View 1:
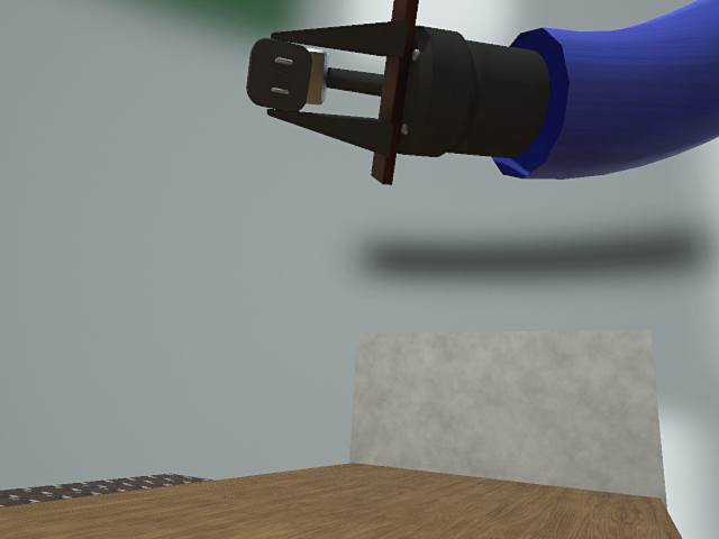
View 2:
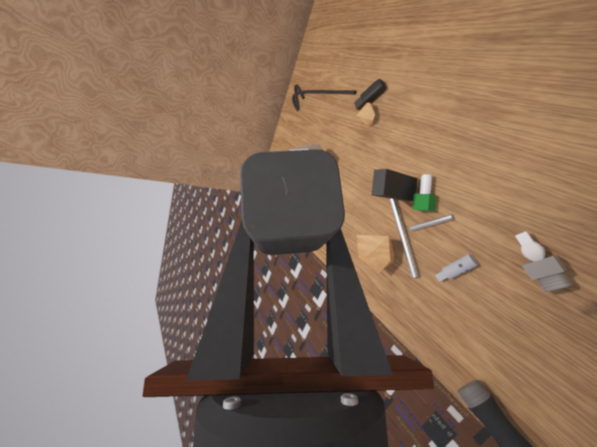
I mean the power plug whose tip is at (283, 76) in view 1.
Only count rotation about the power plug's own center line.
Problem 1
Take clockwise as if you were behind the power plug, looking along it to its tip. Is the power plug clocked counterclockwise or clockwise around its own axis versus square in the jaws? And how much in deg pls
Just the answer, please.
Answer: counterclockwise, 4°
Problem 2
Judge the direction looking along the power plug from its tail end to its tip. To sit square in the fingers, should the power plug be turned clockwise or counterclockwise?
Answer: clockwise
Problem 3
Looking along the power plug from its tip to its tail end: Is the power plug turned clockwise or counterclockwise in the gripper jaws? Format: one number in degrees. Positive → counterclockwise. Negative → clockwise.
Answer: -4
